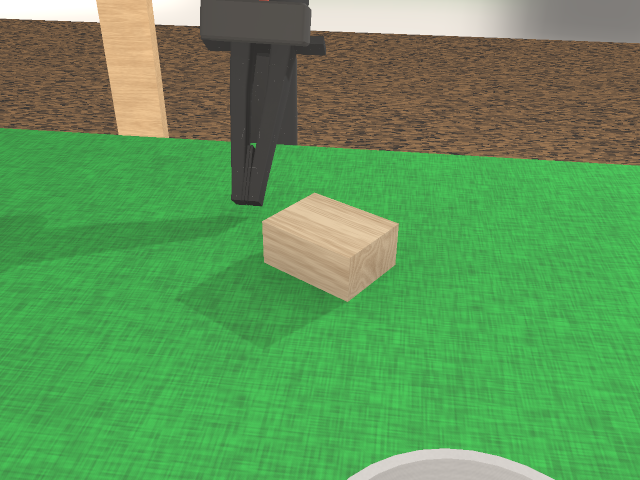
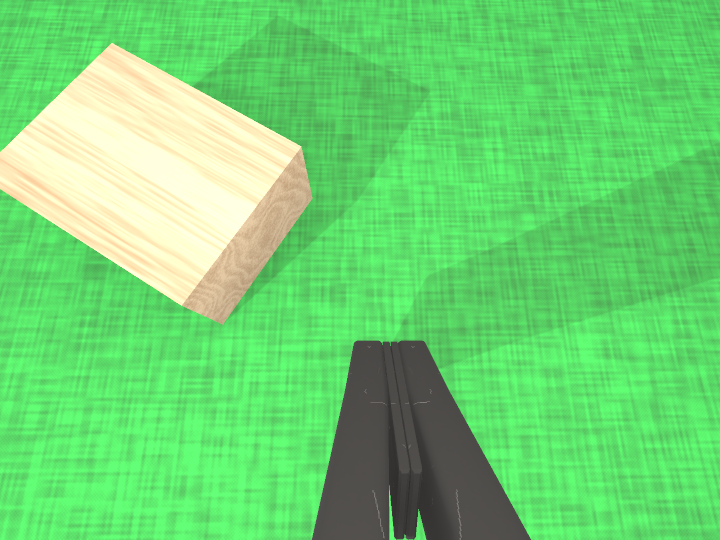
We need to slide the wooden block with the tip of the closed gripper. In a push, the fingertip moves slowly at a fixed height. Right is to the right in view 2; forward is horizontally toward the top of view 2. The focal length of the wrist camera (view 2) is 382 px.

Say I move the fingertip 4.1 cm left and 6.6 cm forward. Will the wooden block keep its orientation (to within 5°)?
No

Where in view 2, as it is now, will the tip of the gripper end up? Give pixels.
(255, 155)

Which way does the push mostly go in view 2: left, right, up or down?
up

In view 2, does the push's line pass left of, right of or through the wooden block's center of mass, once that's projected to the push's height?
Right of it

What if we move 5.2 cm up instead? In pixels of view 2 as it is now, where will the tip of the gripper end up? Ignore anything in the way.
(422, 354)
